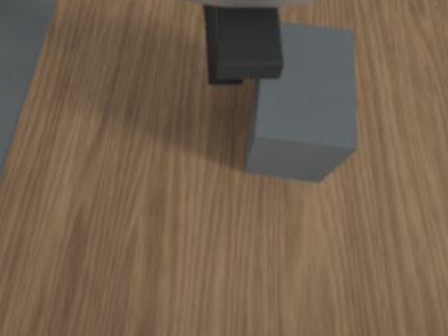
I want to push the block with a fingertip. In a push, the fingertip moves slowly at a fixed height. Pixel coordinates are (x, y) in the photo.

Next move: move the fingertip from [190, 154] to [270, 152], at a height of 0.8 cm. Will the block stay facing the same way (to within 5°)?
No
